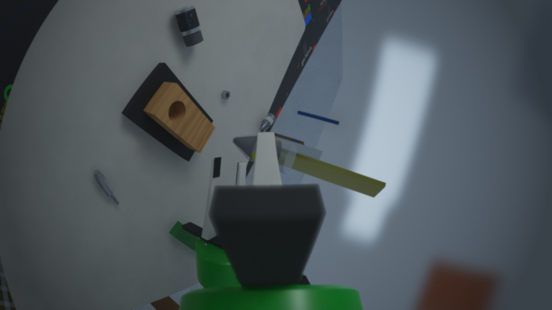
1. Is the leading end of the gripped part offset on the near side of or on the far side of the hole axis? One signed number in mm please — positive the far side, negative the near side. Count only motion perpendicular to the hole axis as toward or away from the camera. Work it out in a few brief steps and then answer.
Tip at [234, 139], hole at [177, 111]
Gap along the axis ≈ 79.6 mm
Pushed straight in, it lands at [172, 118]
Its miss has a component of 2.8 px to the near side
Scale that way ≈ 0.78 px/mm
Offset = 2.8 / 0.78 = 3.6 mm
Answer: -3.6
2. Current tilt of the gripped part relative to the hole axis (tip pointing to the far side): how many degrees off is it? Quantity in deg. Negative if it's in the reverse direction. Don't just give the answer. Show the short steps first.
If it were straight, the gripped part would be seen about 56° from end-on
It's seen about 56° from end-on
Its tail end leans 56 - 56 = 0°
Answer: 0
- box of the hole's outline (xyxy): [168, 100, 185, 122]
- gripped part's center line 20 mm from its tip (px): [256, 147]
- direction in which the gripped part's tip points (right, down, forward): [-0.88, -0.31, 0.37]
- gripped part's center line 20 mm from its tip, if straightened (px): [256, 147]
